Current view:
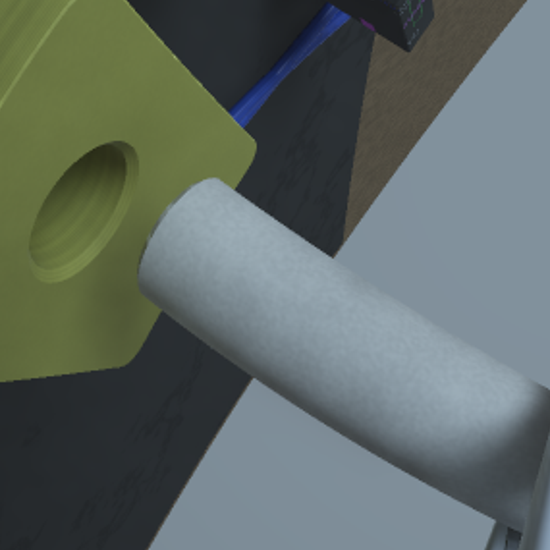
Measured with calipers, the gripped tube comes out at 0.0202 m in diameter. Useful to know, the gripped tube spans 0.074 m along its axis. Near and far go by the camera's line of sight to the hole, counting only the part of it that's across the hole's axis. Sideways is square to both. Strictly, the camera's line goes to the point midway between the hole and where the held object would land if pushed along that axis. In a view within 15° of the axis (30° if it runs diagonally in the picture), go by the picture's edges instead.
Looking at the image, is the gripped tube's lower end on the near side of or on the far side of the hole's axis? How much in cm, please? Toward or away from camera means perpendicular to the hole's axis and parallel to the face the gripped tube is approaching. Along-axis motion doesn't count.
Far side, 0.27 cm
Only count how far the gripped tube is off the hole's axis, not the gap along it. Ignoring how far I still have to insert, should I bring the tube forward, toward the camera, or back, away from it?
I should bring it forward.
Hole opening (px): [85, 213]
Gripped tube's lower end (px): [177, 234]
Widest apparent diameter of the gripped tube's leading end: 124 px
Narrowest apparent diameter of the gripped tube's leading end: 45 px
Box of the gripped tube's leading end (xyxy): [137, 180, 214, 287]
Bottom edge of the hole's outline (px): [46, 273]
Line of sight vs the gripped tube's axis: 69°
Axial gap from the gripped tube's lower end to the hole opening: 1.28 cm
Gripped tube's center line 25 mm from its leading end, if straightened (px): [317, 334]
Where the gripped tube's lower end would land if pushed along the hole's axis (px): [115, 185]
